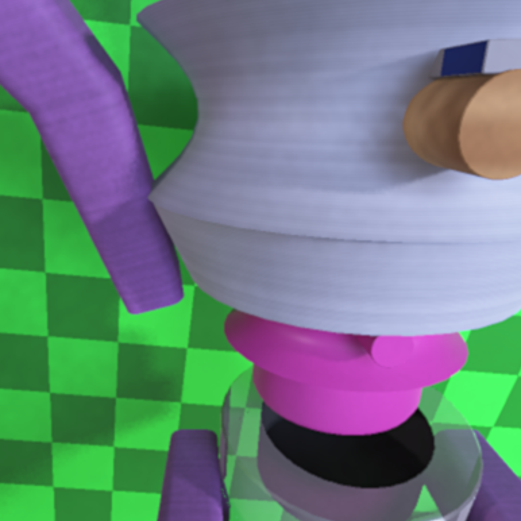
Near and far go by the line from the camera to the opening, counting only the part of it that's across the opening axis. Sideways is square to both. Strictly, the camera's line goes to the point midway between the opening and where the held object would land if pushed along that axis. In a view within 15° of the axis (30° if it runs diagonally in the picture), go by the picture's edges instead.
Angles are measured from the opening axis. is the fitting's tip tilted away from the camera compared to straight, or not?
no
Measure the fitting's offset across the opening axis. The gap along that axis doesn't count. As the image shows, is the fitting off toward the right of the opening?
No
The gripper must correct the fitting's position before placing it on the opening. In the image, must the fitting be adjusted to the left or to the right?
To the right
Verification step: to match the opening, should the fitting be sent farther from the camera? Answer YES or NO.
NO
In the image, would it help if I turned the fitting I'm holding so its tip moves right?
No
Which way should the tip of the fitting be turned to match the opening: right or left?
Left
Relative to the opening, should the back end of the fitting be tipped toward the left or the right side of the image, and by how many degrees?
Toward the right side, 3 degrees
